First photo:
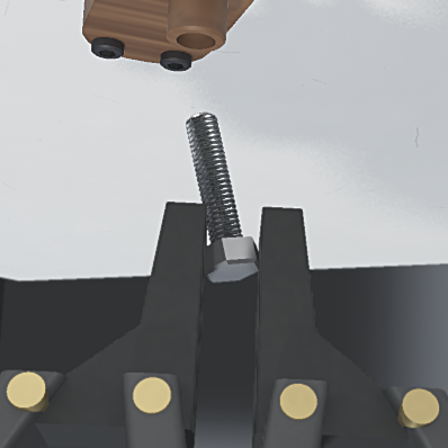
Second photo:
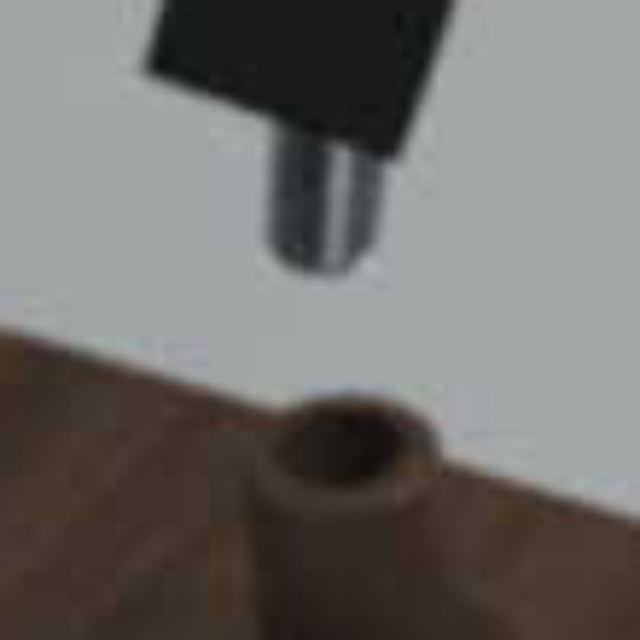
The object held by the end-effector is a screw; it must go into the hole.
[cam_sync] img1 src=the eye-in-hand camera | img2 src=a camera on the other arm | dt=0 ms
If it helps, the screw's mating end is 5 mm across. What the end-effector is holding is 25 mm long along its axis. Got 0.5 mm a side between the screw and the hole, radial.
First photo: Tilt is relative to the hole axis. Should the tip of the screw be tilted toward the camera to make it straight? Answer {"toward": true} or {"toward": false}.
{"toward": true}
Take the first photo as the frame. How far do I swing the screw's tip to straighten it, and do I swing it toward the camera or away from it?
11.8°, toward the camera
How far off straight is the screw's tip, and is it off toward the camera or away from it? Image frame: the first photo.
11.8°, away from the camera
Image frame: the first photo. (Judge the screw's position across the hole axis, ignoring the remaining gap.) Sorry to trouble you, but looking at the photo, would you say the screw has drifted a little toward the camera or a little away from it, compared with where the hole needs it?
toward
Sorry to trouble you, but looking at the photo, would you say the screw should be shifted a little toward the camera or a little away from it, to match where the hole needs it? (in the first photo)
away
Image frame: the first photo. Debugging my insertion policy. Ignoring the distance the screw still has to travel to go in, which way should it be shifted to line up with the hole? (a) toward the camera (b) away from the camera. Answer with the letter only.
b
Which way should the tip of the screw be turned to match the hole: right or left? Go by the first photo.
Right
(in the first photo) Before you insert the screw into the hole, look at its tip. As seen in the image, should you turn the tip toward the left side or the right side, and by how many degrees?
The right side, 13.3 degrees
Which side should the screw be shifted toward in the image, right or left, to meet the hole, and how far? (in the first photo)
Left, 1.4 mm
